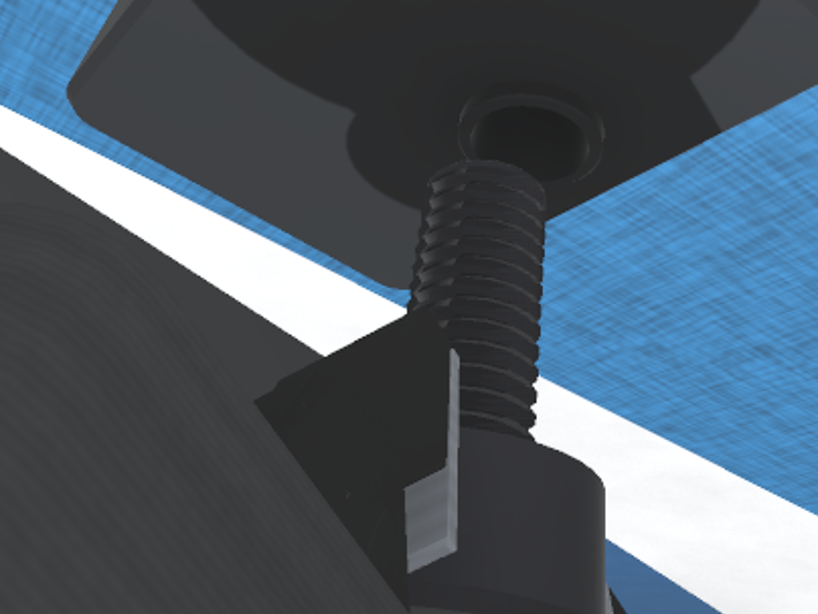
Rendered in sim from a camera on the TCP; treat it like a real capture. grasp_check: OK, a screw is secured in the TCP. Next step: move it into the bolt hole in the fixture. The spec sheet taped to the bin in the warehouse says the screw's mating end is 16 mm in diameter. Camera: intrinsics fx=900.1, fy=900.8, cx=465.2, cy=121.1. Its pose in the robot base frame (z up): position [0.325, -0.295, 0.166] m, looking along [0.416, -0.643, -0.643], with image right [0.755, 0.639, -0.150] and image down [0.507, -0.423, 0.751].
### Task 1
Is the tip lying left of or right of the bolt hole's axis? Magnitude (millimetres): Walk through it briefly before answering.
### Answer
Tip at (486,193), bolt hole at (529,145)
Gap along the axis ≈ 13.5 mm
Pushed straight in, it lands at (499,115)
Its miss has a component of 34.0 px left
Scale that way ≈ 7.12 px/mm
Offset = 34.0 / 7.12 = 4.8 mm
Answer: Left, 4.8 mm
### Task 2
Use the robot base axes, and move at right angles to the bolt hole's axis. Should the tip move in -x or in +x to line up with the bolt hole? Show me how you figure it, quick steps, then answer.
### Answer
Move right ≈ 4.8 mm, along [0.80, 0.60, 0.00]
Move away from the camera ≈ 5.6 mm, along [0.60, -0.80, 0.00]
x: 4.8 × 0.8 + 5.6 × 0.6 = 7.2 mm
Answer: +x
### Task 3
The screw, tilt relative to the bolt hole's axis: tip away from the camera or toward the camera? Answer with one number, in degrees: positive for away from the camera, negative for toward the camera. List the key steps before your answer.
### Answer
If it were straight, the screw would be seen about 54° from end-on
It's seen about 55° from end-on
Its rear end leans 55 - 54 = 1° away from the camera, so its tip points toward the camera
Answer: -1
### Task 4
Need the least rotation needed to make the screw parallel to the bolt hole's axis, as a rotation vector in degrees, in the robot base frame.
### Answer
[1, -3, 0]
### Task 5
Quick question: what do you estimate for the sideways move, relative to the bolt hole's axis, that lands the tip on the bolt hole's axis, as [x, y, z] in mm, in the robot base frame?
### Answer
[7.2, -1.6, 0.0]
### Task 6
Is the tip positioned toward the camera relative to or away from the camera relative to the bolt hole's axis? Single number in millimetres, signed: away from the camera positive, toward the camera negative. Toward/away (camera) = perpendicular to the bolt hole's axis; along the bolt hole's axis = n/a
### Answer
-5.6
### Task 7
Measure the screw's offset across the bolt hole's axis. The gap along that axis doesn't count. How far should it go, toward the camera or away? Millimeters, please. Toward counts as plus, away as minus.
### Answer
-5.6 mm
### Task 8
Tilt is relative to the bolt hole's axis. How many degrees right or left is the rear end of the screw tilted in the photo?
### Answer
3° right.
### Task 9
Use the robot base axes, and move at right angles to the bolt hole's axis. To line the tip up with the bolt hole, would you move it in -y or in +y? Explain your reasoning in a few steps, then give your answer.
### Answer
Move right ≈ 4.8 mm, along [0.80, 0.60, 0.00]
Move away from the camera ≈ 5.6 mm, along [0.60, -0.80, 0.00]
y: 4.8 × 0.6 + 5.6 × -0.8 = -1.6 mm
Answer: -y
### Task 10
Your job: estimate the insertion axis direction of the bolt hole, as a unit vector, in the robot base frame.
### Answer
[0.00, 0.00, -1.00]
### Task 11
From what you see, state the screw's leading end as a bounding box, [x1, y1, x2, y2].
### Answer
[430, 159, 542, 224]
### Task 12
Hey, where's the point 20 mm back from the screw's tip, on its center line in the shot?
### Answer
(471,336)
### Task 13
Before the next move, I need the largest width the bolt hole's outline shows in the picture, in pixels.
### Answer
119 px
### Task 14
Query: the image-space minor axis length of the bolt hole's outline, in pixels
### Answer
75 px
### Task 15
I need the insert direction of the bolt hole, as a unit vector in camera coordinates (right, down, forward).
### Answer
[0.15, -0.75, 0.64]
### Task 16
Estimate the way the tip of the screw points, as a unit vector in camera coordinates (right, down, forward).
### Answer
[0.10, -0.77, 0.63]
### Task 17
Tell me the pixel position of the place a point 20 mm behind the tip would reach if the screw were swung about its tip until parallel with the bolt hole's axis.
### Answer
(462,333)
